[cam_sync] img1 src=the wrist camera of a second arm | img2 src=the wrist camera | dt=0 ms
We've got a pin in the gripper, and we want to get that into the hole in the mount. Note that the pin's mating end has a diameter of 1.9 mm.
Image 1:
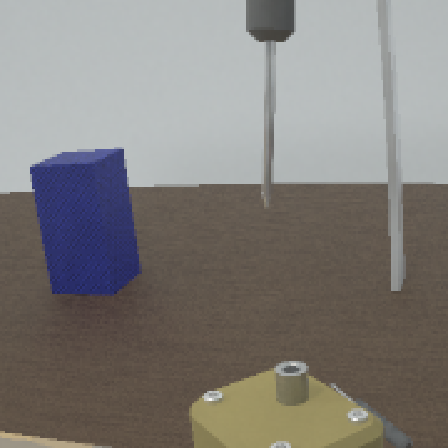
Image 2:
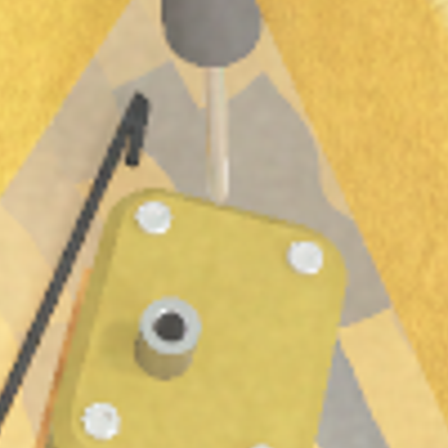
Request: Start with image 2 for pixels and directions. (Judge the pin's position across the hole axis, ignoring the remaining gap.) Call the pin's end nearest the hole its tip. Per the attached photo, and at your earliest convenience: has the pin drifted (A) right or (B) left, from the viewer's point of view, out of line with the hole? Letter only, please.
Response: A

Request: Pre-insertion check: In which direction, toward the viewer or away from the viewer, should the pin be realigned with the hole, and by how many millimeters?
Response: Away from the viewer, 2.4 mm

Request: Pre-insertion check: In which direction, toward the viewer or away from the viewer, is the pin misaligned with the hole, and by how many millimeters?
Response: Toward the viewer, 2.4 mm

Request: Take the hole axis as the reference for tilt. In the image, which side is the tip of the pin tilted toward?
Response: Right

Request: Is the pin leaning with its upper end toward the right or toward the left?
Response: Its upper end is leaning toward the left.

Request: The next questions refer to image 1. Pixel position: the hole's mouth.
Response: (291, 368)

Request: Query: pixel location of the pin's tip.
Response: (266, 208)

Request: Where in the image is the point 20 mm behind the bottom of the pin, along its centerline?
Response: (269, 101)

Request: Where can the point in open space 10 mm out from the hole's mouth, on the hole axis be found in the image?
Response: (288, 323)

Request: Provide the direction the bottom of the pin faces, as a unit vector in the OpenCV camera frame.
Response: [-0.01, 0.95, 0.31]

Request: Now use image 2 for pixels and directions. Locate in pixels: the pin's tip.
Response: (219, 205)

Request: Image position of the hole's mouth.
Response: (170, 325)

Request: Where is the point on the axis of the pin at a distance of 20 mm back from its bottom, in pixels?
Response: (215, 101)

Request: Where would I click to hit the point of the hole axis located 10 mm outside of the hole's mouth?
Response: (182, 285)

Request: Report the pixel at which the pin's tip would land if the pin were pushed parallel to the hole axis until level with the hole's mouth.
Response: (177, 348)

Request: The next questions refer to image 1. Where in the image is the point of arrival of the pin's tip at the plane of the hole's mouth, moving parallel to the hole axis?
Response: (279, 366)

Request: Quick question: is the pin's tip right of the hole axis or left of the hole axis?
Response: Left

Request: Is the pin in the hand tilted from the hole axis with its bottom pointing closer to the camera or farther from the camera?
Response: Closer

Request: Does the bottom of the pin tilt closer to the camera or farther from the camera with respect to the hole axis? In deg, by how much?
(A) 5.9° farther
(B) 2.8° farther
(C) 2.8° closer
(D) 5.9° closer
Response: D
